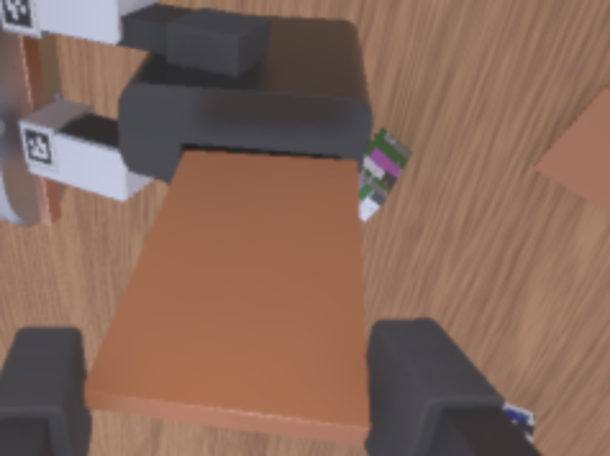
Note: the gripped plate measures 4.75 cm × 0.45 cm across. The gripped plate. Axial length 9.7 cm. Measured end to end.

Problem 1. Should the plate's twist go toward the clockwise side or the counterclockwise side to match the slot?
clockwise

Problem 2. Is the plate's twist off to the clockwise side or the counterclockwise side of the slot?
counterclockwise

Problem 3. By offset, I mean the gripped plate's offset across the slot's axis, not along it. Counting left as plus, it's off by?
-3 mm

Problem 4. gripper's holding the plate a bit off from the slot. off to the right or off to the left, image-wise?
to the right

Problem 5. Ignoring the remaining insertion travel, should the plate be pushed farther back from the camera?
Yes.

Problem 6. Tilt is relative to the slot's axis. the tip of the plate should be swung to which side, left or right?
left

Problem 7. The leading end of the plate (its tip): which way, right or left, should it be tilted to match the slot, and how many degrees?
Left, 1.5°
